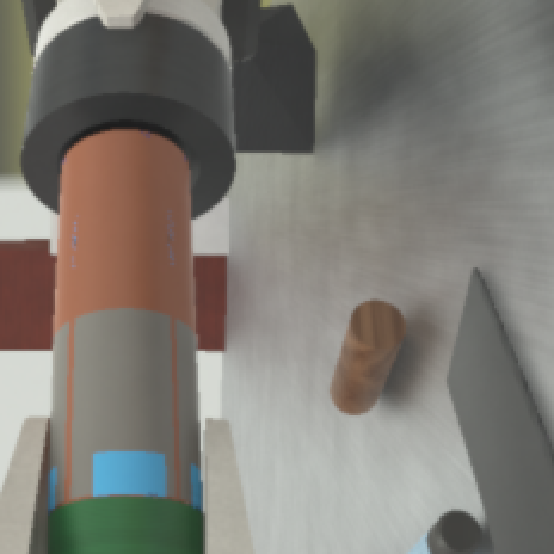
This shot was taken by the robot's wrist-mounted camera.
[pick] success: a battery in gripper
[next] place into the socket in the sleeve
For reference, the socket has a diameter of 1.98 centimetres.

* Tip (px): [125, 169]
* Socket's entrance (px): [128, 168]
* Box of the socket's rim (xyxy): [64, 125, 191, 207]
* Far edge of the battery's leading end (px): [123, 207]
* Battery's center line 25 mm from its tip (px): [124, 319]
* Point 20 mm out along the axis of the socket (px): [123, 274]
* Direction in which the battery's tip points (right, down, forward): [-0.03, -0.92, 0.40]
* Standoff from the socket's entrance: 7.3 mm
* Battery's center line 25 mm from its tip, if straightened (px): [119, 317]
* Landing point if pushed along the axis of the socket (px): [127, 132]

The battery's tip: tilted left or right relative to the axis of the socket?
Left

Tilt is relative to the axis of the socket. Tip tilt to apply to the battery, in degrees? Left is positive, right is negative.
-1.7°

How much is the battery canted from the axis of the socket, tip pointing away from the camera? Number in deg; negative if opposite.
-1.5

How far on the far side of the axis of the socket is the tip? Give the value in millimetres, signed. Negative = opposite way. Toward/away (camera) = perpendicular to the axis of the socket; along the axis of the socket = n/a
-8.3
